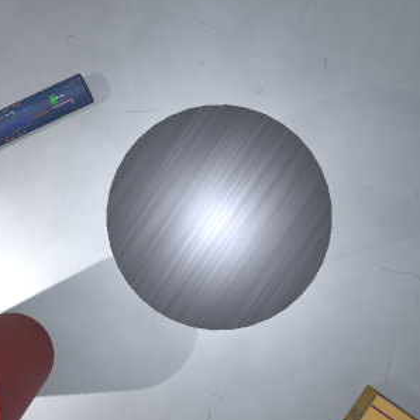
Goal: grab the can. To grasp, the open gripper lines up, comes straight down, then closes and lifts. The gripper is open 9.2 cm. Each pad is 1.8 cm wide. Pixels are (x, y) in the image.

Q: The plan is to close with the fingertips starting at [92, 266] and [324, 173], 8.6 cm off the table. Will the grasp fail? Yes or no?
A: No
